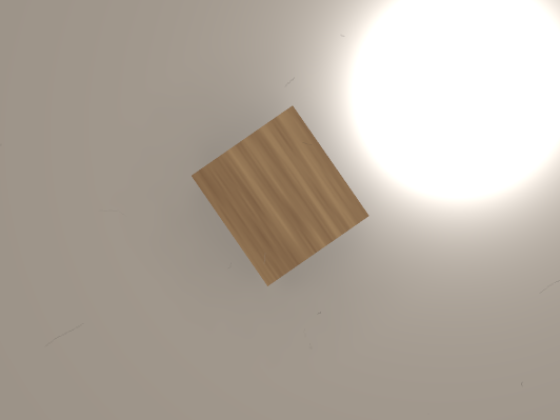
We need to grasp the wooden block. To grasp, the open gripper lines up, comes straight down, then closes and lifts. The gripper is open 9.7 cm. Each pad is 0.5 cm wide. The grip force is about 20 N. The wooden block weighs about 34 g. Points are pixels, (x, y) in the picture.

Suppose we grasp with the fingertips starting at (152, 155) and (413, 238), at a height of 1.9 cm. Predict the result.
It's held firmly, and lifts cleanly.
